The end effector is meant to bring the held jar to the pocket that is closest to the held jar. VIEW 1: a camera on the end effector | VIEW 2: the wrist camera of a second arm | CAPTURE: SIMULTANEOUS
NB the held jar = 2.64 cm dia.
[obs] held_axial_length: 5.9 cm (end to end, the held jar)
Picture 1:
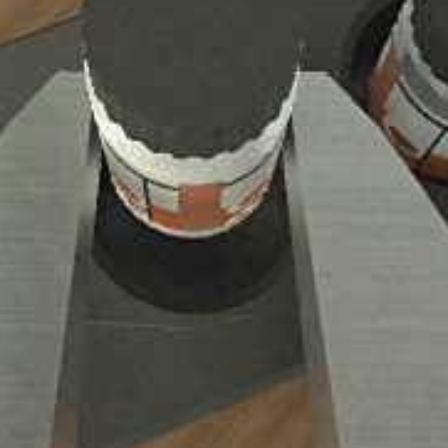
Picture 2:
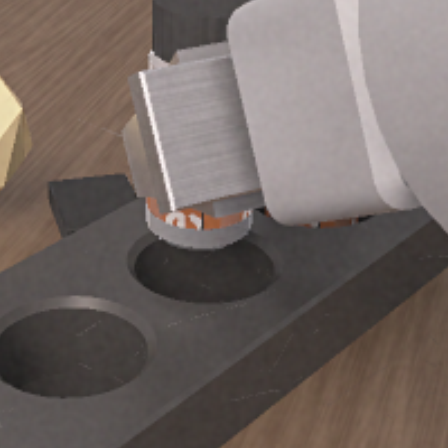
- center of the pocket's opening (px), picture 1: (192, 184)
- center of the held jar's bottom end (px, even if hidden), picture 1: (190, 153)
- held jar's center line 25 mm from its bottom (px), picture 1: (190, 108)
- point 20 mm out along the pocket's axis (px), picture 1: (191, 154)
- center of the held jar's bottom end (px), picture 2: (199, 227)
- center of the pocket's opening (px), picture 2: (204, 260)
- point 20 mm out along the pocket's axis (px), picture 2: (207, 190)
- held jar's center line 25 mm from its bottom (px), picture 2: (202, 137)
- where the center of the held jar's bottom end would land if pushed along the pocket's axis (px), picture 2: (198, 255)
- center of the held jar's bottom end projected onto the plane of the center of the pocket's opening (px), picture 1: (190, 166)

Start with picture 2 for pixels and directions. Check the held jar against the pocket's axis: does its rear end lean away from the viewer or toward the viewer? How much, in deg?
0 degrees

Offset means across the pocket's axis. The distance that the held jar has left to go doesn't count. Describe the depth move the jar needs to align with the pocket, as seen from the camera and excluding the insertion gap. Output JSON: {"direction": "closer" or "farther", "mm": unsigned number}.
{"direction": "closer", "mm": 2.5}

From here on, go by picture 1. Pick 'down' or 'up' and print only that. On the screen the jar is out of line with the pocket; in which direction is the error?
up
